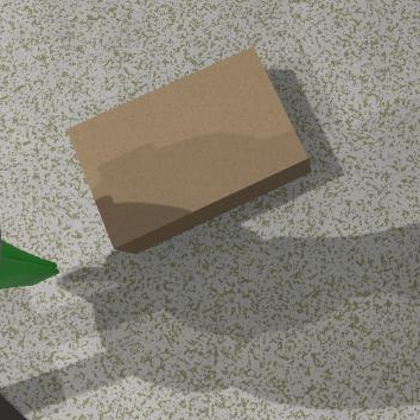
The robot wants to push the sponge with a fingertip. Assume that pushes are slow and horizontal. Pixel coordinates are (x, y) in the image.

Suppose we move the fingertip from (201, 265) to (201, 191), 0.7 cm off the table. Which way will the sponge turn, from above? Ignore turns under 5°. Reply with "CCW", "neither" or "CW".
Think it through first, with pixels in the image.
In the image, it goes mostly up.
The center of mass is at (194, 151). Projected to the push's height, it's at (198, 155).
The push's line passes through the center of mass.
Pushing up, through the center of mass, slides it with almost no turn.
Answer: neither
